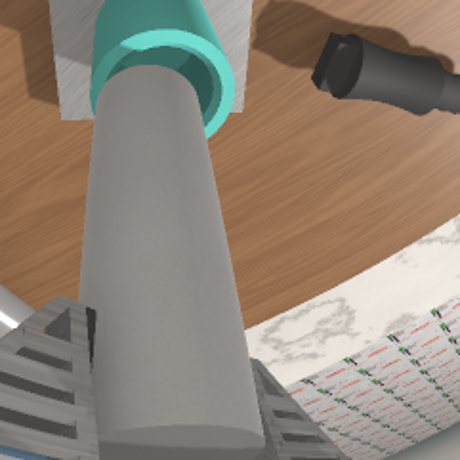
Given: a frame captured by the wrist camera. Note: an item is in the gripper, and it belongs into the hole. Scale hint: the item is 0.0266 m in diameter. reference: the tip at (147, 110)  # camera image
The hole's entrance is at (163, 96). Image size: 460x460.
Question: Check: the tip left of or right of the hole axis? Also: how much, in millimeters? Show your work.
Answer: Tip at (147, 110), hole at (163, 96)
Gap along the axis ≈ 3.4 mm
Pushed straight in, it lands at (146, 102)
Its miss has a component of 17.3 px left
Scale that way ≈ 3.81 px/mm
Offset = 17.3 / 3.81 = 4.5 mm
Final answer: left, 4.5 mm
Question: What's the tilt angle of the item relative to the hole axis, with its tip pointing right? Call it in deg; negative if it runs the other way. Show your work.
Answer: Tip at (147, 110)
50 mm back along its center line: (155, 262)
If it were straight, that would be at (165, 260)
The difference has a component of 10.0 px left
At about 5.57 px/mm, that's 10.0 / 5.57 = 1.8 mm
Its tail end leans asin(1.8 / 50) = 2° that way, so its tip points right
Final answer: 2
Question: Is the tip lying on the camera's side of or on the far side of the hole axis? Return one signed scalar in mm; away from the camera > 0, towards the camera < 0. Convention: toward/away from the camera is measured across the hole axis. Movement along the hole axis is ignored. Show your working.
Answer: Tip at (147, 110), hole at (163, 96)
Gap along the axis ≈ 3.4 mm
Pushed straight in, it lands at (146, 102)
Its miss has a component of 4.2 px away from the camera
Scale that way ≈ 3.23 px/mm
Offset = 4.2 / 3.23 = 1.3 mm
Final answer: 1.3
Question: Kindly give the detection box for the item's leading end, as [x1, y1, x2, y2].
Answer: [96, 65, 198, 150]
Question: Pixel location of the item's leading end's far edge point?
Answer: (153, 150)
